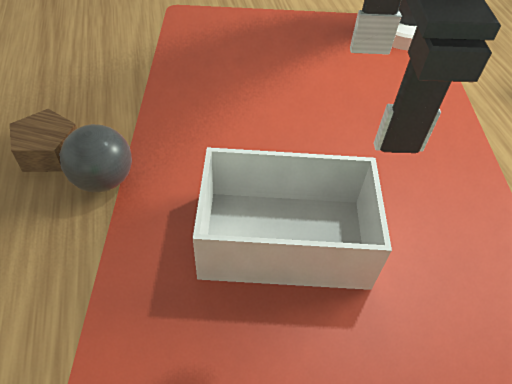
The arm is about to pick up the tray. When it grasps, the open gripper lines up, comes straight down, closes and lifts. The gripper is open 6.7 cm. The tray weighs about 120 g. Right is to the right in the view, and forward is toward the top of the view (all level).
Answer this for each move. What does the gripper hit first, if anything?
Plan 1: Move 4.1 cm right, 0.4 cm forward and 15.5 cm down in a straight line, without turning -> The tray
